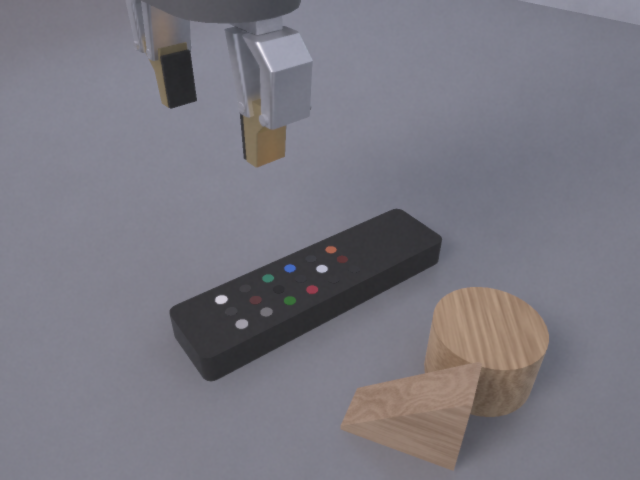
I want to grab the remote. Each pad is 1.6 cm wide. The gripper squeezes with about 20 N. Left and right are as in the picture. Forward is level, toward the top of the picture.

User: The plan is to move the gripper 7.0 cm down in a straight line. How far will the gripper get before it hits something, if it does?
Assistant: All the way
